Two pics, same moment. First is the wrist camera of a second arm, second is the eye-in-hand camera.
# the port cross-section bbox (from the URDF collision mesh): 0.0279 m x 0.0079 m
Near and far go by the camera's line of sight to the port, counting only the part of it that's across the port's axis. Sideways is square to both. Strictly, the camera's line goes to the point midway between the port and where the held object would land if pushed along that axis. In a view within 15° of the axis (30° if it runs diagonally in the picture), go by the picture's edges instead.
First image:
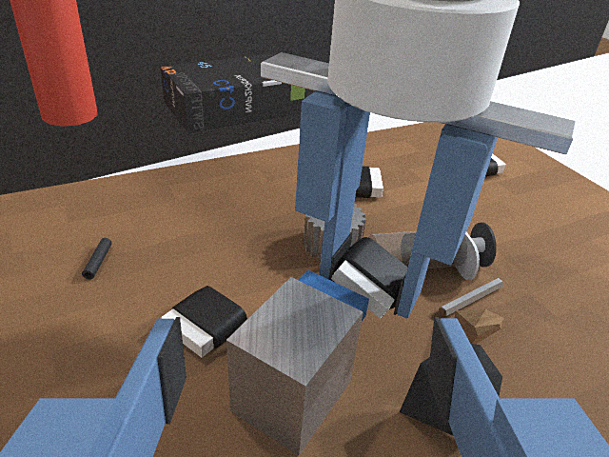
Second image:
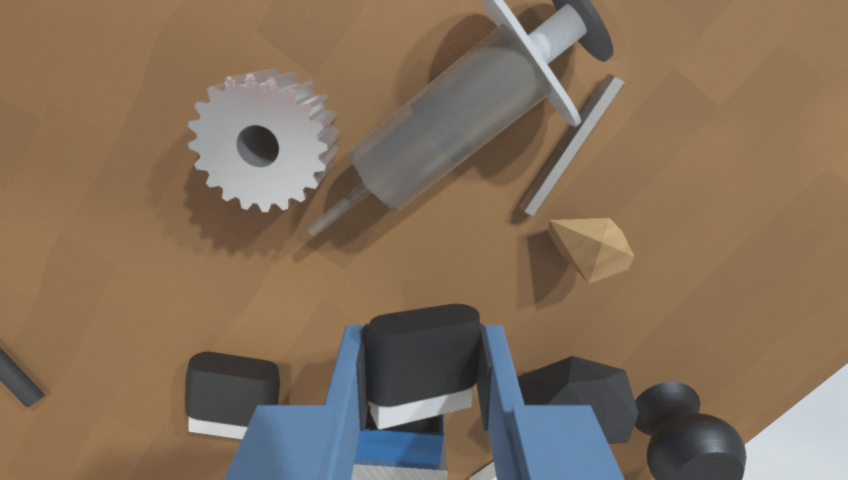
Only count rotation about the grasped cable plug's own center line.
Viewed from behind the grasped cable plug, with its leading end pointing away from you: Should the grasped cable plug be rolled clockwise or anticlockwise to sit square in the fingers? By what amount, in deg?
Clockwise, 22 degrees
